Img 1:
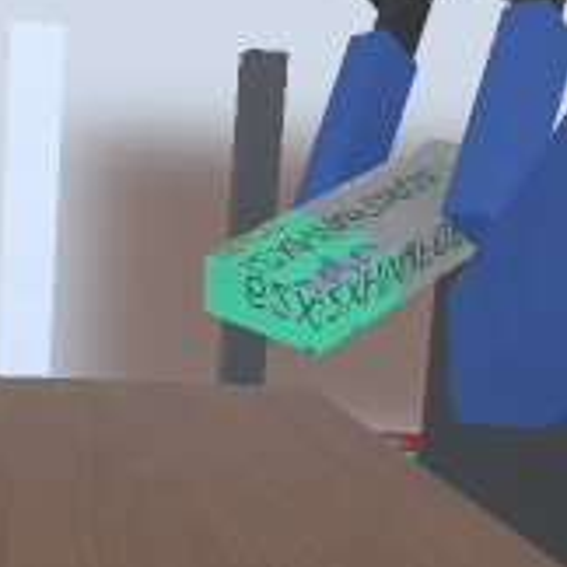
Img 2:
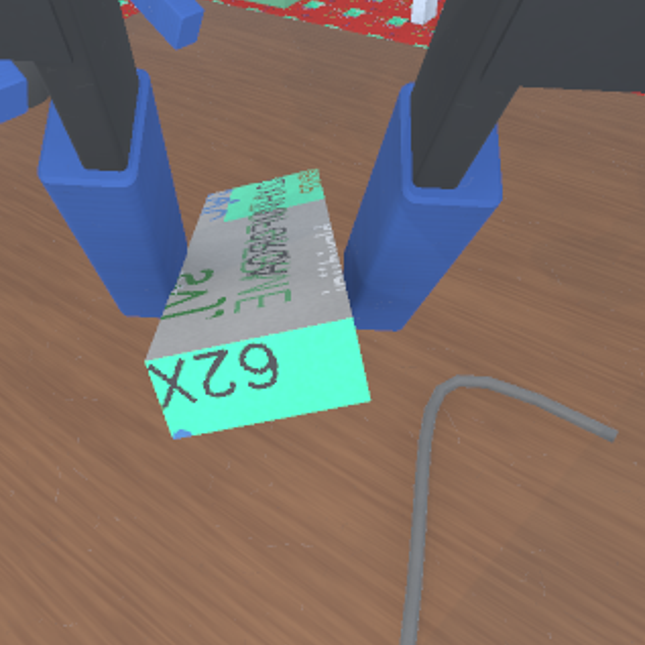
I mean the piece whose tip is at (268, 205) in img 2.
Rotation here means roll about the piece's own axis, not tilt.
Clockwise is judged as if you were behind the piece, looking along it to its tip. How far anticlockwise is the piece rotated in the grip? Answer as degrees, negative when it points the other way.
17
